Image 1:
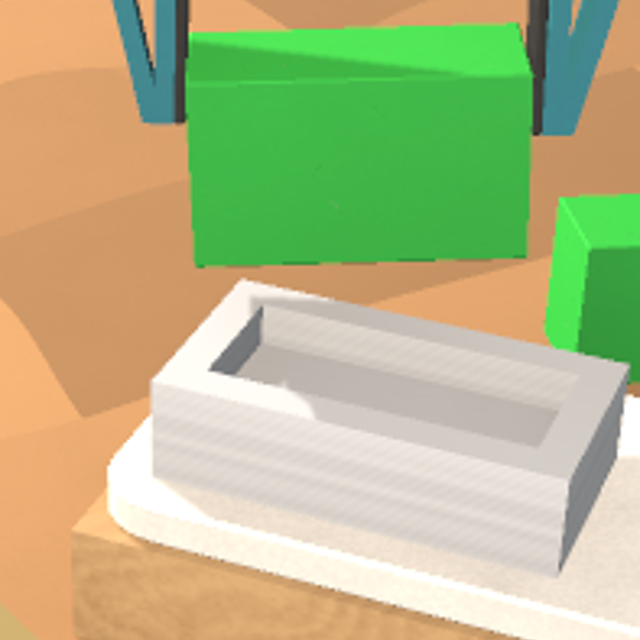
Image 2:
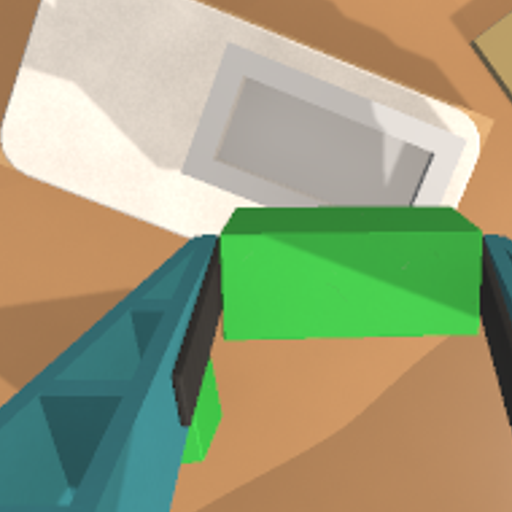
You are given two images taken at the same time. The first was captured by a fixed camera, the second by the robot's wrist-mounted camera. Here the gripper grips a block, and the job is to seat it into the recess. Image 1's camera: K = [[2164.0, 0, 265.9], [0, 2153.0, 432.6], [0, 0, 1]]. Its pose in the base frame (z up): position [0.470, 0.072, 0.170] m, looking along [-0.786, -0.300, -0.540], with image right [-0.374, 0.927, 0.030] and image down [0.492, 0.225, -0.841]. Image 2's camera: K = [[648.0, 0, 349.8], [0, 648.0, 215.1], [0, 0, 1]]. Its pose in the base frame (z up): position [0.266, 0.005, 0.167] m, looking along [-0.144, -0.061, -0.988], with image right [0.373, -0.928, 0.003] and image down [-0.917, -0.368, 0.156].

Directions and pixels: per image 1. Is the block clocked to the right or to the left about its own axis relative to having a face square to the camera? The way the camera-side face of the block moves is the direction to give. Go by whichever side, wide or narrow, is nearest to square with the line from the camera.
right

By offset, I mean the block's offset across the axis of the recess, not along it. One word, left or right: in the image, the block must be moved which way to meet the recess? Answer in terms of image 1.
right

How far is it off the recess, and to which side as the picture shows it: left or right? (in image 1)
5 mm to the left

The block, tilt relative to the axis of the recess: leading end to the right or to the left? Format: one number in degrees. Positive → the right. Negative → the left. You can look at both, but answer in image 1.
4

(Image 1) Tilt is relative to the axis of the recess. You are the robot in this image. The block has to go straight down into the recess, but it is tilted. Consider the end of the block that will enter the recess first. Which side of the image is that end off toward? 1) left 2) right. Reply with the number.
2

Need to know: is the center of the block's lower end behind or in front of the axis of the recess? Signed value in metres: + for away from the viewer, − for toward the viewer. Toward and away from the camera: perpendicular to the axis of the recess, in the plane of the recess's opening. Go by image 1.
0.017
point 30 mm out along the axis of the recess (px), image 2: (316, 169)
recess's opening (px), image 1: (393, 372)
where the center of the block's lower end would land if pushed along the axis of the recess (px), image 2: (344, 240)
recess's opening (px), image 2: (323, 156)
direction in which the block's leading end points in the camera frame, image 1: [0.03, 0.86, 0.52]
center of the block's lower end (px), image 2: (344, 250)
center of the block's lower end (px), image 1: (358, 233)

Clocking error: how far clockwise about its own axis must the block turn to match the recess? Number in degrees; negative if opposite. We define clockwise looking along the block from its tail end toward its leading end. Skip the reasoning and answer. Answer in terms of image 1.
22

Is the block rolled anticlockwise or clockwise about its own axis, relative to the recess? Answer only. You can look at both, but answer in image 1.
anticlockwise
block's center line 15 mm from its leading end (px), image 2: (349, 271)

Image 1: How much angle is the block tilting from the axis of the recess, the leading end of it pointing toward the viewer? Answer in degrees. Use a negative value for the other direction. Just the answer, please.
1
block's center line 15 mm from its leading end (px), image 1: (357, 122)
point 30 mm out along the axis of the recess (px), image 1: (410, 146)
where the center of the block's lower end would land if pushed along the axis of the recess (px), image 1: (354, 302)
